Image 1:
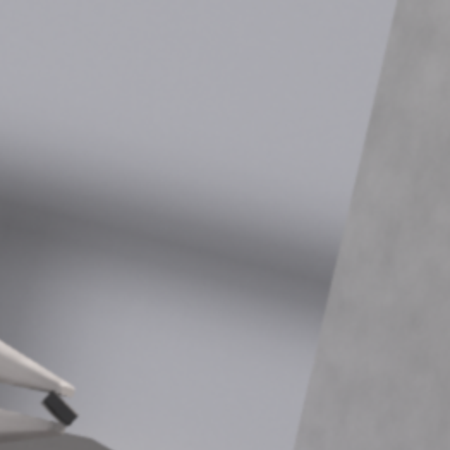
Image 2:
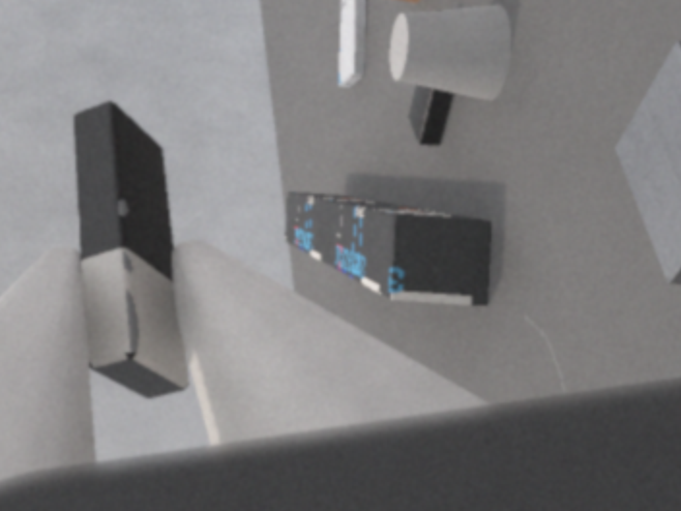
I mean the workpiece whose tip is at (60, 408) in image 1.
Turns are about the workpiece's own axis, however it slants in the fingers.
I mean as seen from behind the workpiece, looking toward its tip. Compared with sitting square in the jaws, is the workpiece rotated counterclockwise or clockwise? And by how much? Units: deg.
counterclockwise, 30.2 degrees

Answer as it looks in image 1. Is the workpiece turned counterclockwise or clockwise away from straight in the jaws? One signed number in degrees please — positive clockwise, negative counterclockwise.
30.2

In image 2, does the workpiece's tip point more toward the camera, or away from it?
away
